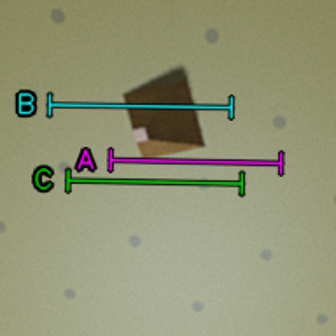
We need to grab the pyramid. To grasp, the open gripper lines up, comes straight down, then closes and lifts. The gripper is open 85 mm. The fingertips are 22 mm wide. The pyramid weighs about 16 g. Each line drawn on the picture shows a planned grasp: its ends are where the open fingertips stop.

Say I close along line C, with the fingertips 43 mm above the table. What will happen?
The fingers miss it, and close on air.
